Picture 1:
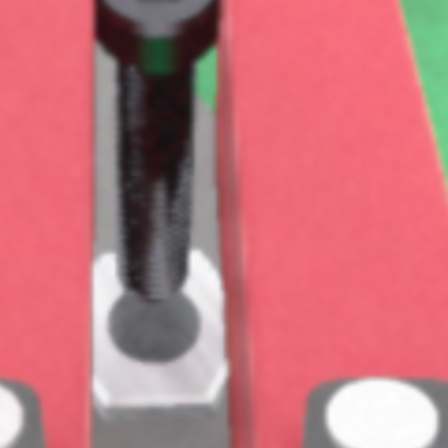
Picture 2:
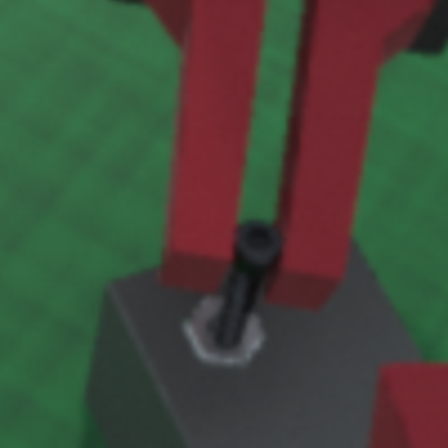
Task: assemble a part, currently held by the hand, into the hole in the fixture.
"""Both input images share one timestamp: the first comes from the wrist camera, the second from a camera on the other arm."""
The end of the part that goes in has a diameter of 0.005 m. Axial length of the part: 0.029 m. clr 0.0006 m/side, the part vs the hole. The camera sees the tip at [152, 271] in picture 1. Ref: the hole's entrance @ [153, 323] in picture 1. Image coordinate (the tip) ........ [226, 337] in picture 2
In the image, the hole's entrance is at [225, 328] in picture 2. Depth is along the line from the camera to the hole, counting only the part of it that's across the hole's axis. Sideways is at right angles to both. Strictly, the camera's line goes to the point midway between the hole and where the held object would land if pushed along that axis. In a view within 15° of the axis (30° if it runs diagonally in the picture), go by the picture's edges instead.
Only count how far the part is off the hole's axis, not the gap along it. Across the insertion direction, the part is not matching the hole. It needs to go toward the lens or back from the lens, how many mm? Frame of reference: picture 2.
Back from the lens, 2.6 mm.
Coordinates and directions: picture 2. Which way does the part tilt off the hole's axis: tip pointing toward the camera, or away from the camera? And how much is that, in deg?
0°
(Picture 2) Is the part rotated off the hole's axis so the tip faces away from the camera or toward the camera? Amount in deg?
0°
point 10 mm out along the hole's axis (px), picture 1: [155, 233]
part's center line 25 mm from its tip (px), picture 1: [156, 27]
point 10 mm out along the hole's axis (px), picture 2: [235, 297]
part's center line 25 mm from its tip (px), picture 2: [253, 256]
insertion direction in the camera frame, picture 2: [-0.03, 0.52, 0.86]
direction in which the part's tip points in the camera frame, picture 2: [-0.03, 0.52, 0.86]
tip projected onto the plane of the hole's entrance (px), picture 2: [224, 343]
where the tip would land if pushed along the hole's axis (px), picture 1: [152, 288]
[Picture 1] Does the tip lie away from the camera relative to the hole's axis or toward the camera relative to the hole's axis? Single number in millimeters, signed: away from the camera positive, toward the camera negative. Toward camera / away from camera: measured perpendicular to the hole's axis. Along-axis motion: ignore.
2.6
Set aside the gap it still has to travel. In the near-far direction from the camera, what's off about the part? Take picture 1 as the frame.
It's too far from the camera.
